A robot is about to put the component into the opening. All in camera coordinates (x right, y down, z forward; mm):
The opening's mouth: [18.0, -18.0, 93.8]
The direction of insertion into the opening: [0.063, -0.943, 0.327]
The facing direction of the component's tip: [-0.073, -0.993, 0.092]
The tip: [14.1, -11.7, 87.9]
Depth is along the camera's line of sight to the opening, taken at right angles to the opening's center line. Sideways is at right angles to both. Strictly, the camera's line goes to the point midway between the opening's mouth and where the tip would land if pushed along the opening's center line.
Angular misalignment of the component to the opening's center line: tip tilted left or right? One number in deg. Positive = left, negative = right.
5
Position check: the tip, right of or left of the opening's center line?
Left
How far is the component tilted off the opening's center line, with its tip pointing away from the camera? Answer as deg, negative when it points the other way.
-15
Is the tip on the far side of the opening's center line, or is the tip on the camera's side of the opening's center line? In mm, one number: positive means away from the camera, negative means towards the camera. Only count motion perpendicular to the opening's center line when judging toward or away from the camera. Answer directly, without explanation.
-4.0
